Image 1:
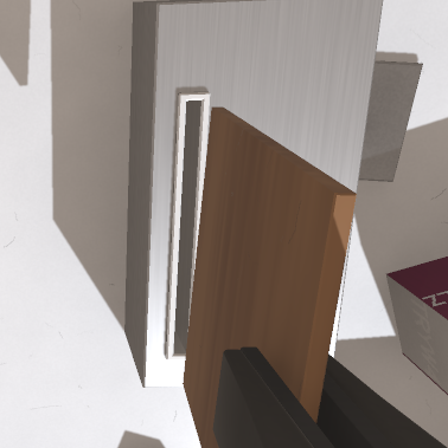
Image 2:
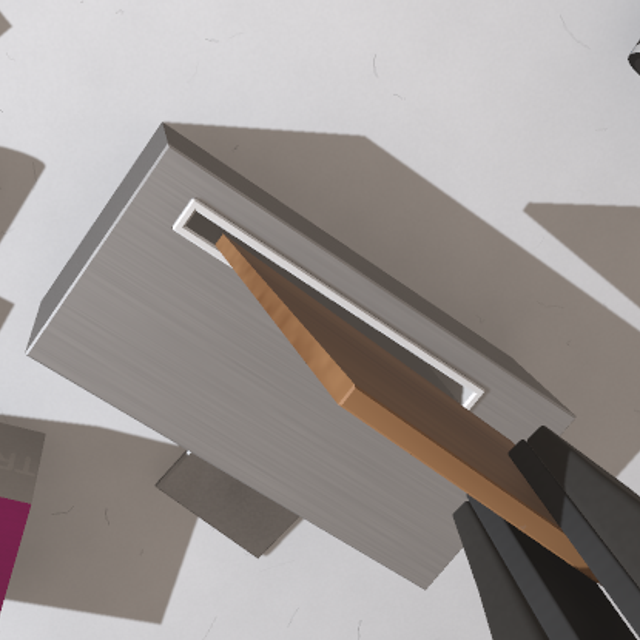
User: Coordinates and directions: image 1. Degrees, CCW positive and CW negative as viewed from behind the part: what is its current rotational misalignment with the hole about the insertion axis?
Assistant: -3°
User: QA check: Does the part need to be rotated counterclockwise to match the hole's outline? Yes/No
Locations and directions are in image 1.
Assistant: Yes
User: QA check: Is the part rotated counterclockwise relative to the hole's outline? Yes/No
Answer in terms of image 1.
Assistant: No
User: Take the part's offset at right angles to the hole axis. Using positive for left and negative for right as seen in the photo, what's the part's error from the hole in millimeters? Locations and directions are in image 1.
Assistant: +1 mm
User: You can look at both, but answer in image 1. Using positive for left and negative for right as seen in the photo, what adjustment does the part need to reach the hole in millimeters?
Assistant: -1 mm
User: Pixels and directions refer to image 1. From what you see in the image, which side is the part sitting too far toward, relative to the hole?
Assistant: The left
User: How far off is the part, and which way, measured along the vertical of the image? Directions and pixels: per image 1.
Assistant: 2 mm toward the top
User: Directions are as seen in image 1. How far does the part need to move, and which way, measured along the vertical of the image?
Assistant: 2 mm toward the bottom
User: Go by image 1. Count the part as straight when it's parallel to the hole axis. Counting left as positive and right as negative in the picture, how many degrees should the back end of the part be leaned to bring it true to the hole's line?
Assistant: -5°
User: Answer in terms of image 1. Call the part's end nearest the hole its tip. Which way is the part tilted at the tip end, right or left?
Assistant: Right
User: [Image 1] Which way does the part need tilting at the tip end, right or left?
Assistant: Left
